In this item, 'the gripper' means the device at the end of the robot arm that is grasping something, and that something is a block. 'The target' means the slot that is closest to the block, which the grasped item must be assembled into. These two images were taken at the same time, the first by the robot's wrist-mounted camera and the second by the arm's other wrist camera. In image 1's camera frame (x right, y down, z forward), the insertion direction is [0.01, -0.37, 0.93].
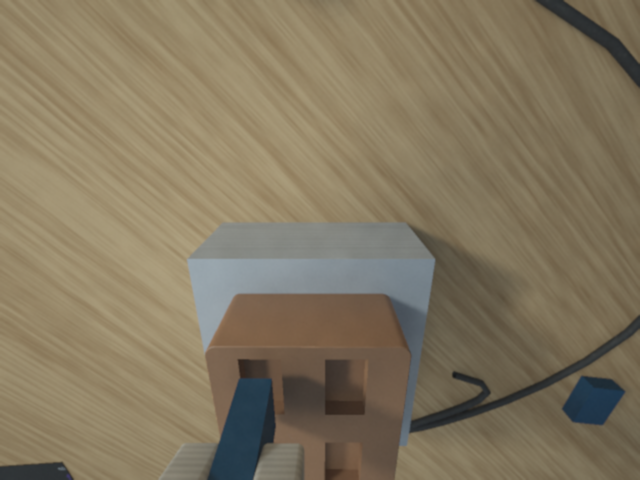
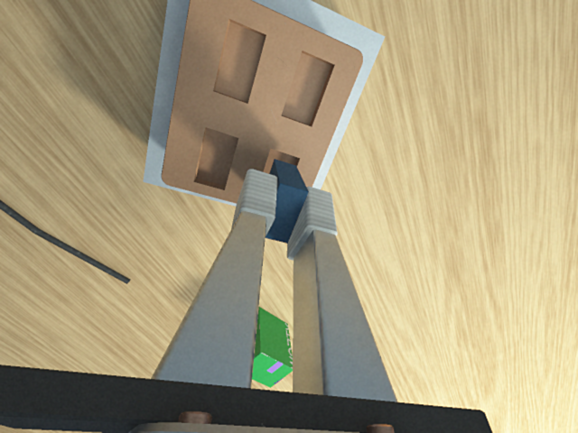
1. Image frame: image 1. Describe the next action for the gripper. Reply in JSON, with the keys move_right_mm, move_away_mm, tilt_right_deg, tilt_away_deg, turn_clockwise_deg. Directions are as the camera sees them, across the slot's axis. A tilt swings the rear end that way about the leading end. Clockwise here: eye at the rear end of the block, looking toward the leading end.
{"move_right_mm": 0.1, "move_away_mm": 0.4, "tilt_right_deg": -1, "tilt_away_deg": 0, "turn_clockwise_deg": 0}
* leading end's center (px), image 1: (258, 402)
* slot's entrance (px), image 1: (262, 388)
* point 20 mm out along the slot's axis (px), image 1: (248, 446)
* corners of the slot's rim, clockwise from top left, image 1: (237, 359), (280, 359), (284, 414), (244, 414)
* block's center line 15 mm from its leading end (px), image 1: (248, 449)
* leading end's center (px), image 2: (277, 184)
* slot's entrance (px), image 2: (276, 178)
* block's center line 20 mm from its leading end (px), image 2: (281, 201)
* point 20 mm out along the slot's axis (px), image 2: (280, 194)
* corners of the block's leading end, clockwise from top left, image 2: (274, 158), (296, 165), (280, 207), (259, 202)
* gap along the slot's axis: 6 mm
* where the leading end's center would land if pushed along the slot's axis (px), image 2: (276, 179)
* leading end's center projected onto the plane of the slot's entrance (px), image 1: (261, 387)
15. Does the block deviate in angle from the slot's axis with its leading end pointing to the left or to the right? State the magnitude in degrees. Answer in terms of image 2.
0°
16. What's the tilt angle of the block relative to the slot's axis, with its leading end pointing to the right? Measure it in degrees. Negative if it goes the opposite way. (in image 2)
0
